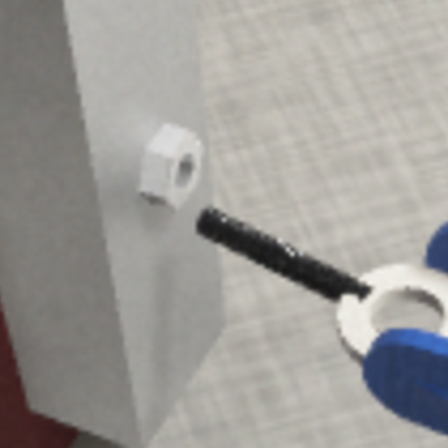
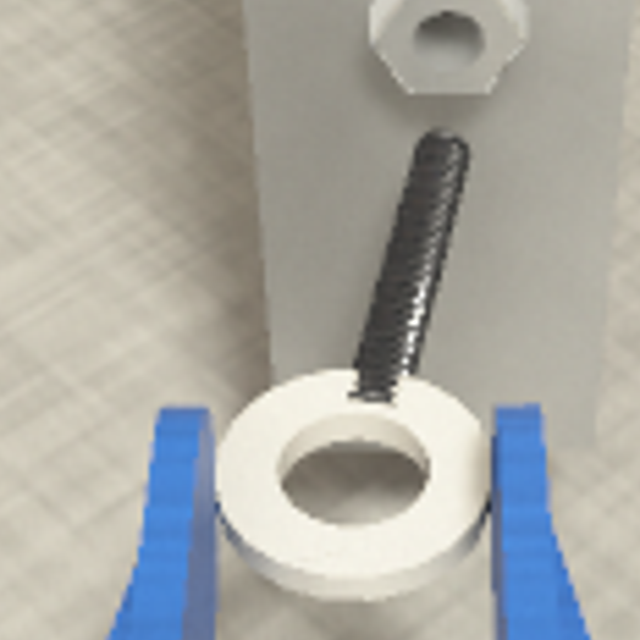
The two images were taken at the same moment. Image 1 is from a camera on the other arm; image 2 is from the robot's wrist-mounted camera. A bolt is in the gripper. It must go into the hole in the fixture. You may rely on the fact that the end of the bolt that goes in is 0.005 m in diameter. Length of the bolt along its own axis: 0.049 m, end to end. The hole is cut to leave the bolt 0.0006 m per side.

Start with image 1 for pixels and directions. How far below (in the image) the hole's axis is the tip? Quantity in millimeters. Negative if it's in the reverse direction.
+6.4

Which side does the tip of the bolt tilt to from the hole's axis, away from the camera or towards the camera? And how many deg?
Away, 7 degrees

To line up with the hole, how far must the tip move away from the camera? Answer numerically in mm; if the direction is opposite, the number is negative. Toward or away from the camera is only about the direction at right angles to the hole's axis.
-6.6

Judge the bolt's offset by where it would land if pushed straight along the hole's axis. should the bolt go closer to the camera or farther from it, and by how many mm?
closer to the camera, 6.6 mm

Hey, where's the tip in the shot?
[204, 220]

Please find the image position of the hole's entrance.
[185, 171]

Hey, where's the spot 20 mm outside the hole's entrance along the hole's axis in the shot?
[301, 206]

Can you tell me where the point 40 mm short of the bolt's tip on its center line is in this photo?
[416, 326]

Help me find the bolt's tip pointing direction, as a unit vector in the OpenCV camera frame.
[-0.78, -0.44, 0.44]

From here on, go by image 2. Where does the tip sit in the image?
[443, 150]

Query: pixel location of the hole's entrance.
[448, 42]

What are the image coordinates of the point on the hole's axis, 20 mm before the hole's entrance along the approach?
[452, 202]

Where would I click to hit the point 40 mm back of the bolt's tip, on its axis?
[349, 498]

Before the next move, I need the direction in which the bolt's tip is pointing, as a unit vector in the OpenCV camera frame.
[0.19, -0.74, 0.64]

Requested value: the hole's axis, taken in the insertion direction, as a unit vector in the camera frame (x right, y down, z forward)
[0.00, -0.76, 0.65]

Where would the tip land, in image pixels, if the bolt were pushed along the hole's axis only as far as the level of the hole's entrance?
[443, 129]

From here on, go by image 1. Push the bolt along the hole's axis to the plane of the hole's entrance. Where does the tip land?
[188, 215]
